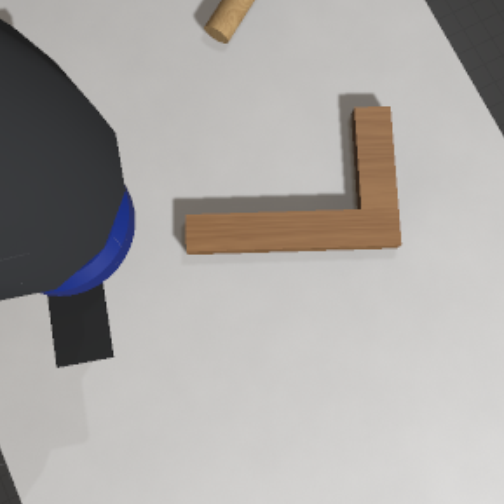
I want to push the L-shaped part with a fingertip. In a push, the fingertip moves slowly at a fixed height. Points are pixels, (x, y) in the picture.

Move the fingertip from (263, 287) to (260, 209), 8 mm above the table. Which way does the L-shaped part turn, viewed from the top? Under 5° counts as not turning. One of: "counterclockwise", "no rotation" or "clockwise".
clockwise
